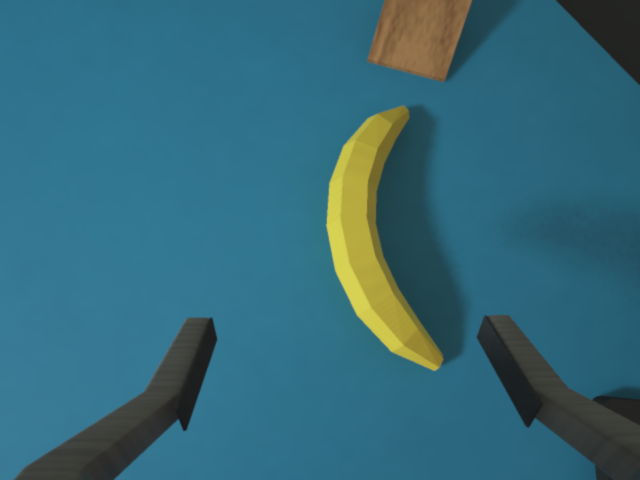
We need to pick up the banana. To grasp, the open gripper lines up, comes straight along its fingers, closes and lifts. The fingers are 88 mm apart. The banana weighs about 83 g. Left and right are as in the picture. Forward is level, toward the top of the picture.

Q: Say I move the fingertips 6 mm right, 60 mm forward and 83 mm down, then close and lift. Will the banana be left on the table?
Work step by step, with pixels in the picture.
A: Open fingertips: [272, 226] and [412, 225]
Their height above the table: 11 mm
Way in: clear.
The fingers overlap it by 27 mm from their tips.
Width at the pads: 32 mm
Once gripped, the pads press on it about 5° from head-on.
Weight: about 83 g
Center of mass: [368, 224]
The pads can hold that.
Answer: No
